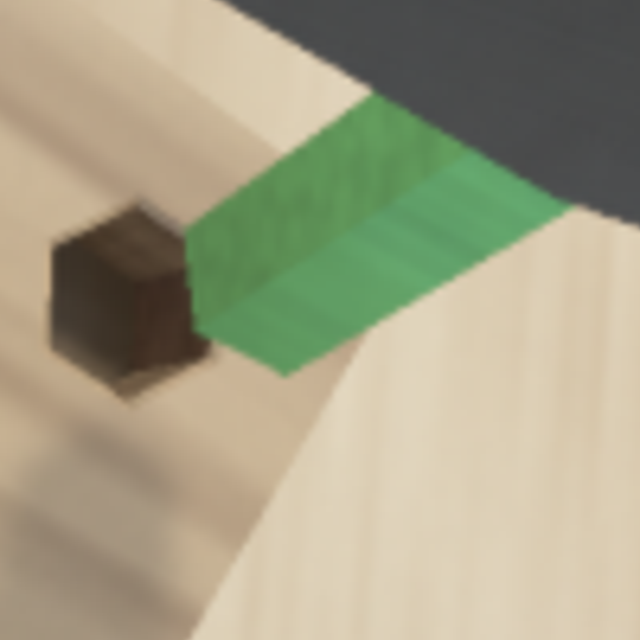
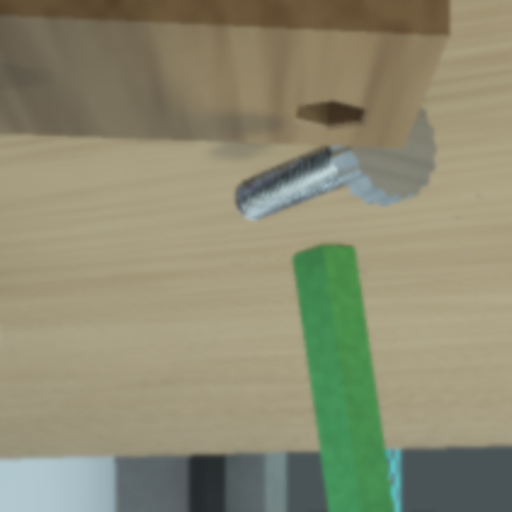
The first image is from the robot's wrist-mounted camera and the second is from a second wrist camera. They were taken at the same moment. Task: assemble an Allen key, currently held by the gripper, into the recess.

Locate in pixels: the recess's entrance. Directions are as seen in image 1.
[134, 302]

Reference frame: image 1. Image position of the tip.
[268, 280]

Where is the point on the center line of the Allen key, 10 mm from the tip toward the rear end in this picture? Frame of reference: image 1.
[370, 213]

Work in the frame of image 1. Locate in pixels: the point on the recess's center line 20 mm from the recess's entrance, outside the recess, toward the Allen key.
[315, 255]

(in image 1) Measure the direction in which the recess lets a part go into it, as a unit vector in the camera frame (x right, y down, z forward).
[-0.54, 0.18, 0.82]

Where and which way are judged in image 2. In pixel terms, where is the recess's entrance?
[330, 116]

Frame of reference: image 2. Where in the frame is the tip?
[323, 253]

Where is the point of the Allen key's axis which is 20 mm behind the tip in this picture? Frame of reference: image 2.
[348, 419]

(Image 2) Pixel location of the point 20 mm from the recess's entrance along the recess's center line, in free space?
[330, 285]

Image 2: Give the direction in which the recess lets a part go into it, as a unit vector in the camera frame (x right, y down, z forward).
[0.00, -1.00, -0.01]

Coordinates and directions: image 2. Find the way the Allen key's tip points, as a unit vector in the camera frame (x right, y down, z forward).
[-0.15, -0.99, 0.06]

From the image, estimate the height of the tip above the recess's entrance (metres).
0.0162

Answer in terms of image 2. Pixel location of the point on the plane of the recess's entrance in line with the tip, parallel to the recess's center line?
[323, 115]

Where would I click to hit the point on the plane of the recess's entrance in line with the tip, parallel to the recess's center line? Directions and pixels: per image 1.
[126, 315]

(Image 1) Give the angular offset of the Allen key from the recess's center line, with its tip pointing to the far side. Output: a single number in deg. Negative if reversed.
-3

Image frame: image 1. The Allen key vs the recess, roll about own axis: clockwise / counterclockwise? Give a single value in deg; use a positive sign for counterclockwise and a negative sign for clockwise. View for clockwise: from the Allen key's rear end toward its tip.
6

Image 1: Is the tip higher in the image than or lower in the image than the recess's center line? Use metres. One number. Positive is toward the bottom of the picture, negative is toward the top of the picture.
0.0005

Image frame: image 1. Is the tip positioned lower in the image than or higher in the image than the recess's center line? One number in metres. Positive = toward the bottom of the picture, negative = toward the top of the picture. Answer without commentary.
0.0005
